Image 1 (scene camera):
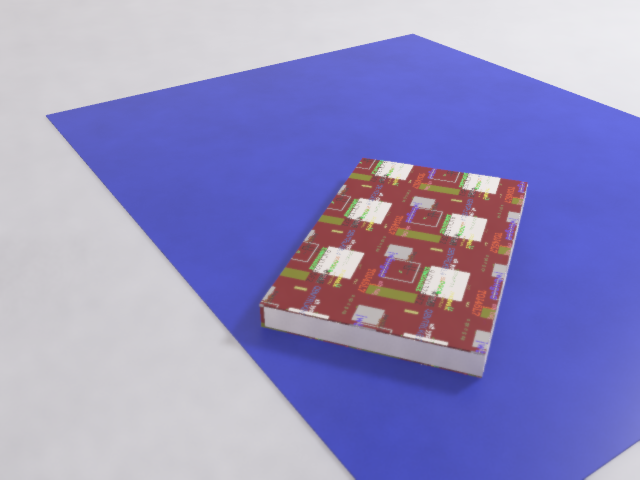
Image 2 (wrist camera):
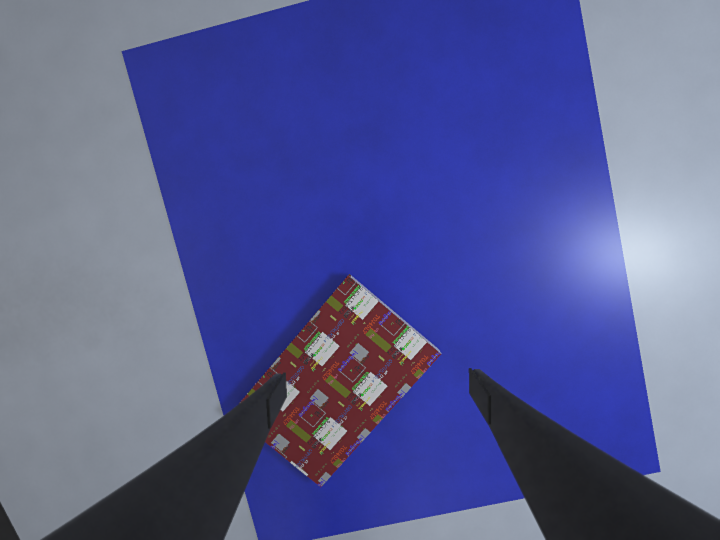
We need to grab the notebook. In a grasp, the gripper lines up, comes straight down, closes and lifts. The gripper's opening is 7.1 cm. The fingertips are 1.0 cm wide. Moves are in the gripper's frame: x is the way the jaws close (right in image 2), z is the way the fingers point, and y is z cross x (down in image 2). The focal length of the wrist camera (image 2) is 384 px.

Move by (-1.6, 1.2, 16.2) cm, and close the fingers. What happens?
A finger hits the notebook on the way in.

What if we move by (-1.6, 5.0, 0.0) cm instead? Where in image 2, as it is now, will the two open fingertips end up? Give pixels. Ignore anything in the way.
(254, 503) and (429, 501)

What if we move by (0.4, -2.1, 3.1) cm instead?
(306, 314) and (459, 310)

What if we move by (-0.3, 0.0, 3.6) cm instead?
(296, 355) and (443, 351)

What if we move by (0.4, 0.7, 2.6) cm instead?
(308, 377) and (463, 373)

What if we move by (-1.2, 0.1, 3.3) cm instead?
(277, 359) and (426, 355)

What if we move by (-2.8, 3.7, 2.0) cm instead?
(239, 447) and (394, 444)

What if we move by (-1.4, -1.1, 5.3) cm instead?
(282, 324) and (416, 321)
